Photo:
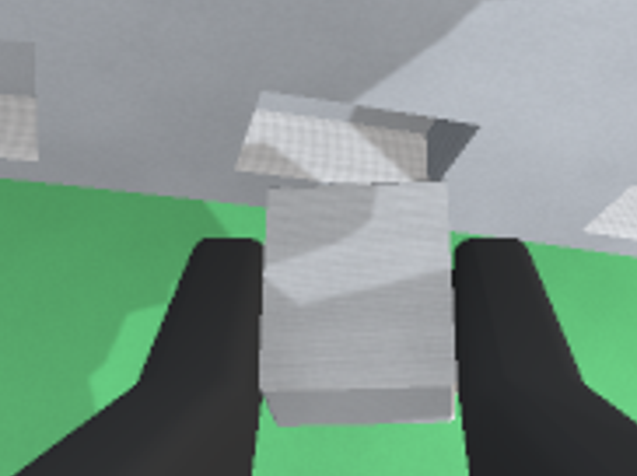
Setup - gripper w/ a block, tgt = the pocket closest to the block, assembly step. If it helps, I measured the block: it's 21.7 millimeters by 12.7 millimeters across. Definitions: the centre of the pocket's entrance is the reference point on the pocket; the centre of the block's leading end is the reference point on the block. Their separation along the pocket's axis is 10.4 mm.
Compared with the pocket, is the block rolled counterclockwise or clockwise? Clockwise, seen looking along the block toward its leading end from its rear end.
Counterclockwise
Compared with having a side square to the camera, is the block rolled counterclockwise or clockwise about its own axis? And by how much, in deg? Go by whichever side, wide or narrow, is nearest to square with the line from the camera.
Counterclockwise, 4°
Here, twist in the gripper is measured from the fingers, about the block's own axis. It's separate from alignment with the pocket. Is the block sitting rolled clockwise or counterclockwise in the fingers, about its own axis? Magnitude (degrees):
Counterclockwise, 4°
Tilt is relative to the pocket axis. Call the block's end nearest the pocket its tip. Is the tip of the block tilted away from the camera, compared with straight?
Yes
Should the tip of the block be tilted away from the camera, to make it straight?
No
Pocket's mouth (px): (353, 147)
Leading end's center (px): (360, 209)
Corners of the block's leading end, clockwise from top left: (273, 187), (441, 180), (441, 229), (286, 235)
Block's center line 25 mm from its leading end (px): (360, 393)
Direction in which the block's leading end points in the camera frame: [0.00, -0.89, 0.45]
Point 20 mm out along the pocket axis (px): (353, 285)
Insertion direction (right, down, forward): [-0.01, -0.93, 0.37]
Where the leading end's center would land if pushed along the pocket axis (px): (360, 139)
